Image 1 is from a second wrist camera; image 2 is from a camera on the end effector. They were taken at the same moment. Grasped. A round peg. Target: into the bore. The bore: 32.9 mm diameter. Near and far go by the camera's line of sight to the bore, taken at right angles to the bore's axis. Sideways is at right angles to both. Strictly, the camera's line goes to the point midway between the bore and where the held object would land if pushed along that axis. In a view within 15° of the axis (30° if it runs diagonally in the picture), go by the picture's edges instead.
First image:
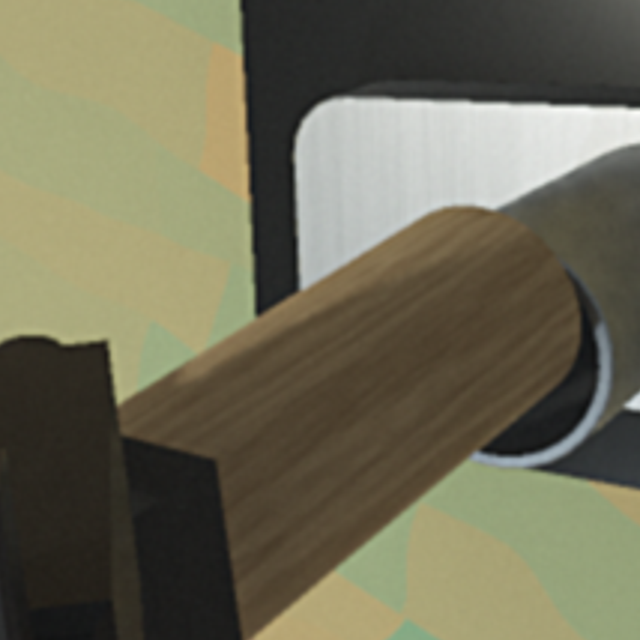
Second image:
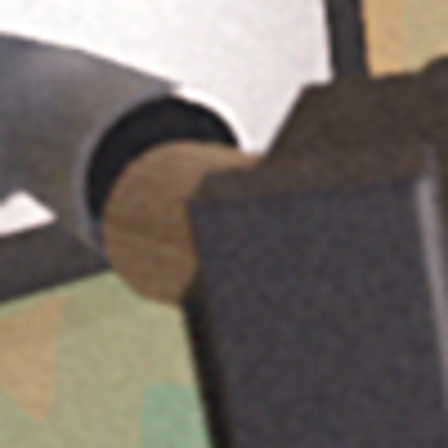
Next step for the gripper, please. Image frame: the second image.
Swing the round peg's back end 9° toward the bottom of the picture, pivoting on its tip. Shift the round peg 6 mm toward the top of the picture and 5 mm to the near side. Then slide it straight in.
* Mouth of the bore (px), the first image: (490, 351)
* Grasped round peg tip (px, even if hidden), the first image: (486, 301)
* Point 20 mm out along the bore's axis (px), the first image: (427, 393)
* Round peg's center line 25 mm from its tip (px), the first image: (391, 369)
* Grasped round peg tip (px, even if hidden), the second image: (176, 222)
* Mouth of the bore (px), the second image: (168, 178)
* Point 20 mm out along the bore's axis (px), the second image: (212, 201)
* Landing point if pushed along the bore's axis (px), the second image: (171, 220)
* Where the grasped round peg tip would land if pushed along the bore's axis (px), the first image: (493, 297)
